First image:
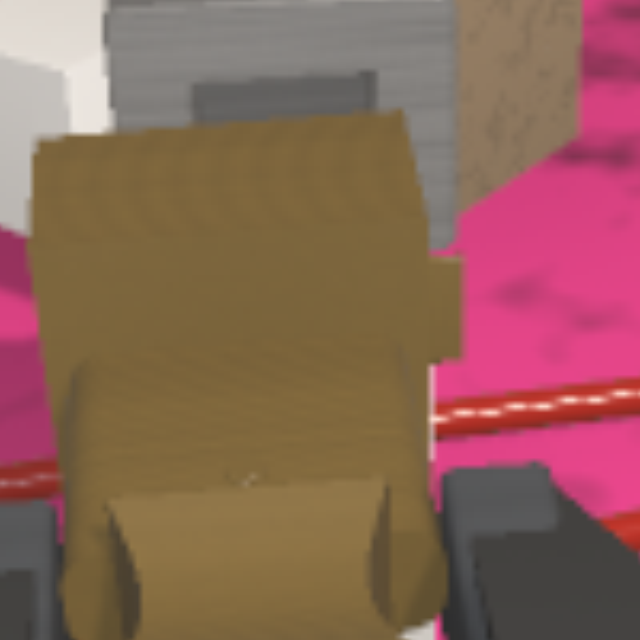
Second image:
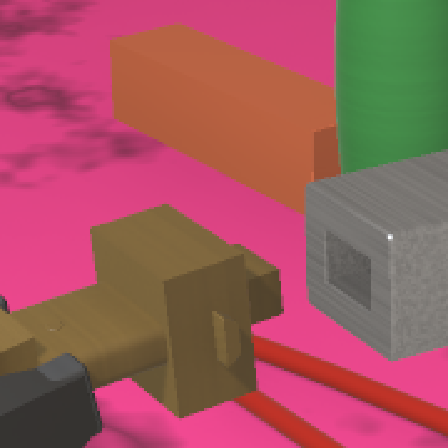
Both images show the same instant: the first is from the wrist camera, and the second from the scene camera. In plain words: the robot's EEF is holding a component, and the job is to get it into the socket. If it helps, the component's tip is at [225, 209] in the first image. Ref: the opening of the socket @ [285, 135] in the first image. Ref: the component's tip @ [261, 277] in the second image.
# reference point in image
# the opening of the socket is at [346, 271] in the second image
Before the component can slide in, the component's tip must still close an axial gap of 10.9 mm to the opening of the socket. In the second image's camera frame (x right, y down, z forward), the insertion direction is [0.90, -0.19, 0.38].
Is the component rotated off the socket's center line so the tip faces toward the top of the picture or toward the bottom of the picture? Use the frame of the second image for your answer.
up

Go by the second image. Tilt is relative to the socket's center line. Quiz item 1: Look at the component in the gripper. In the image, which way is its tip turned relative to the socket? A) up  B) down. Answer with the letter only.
A

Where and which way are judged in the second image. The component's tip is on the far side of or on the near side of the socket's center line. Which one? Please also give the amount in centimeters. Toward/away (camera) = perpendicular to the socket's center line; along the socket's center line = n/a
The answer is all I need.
0.34 cm to the far side

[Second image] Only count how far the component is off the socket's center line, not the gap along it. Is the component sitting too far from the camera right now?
Yes

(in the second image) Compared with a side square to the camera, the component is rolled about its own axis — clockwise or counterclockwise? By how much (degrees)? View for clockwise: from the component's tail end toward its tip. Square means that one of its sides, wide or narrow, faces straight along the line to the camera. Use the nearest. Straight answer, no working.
29.6° clockwise

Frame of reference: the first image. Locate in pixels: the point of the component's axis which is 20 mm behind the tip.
[240, 396]

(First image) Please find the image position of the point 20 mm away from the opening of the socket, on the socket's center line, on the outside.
[293, 278]

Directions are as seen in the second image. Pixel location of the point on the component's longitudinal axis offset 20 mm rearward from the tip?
[131, 322]

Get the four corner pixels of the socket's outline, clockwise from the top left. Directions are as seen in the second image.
[324, 230], [369, 260], [369, 312], [325, 281]

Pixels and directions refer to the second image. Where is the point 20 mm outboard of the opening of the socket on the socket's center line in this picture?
[215, 304]

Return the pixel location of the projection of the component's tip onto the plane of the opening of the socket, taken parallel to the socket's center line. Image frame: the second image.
[331, 259]

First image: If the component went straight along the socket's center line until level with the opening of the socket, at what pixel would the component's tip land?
[226, 136]
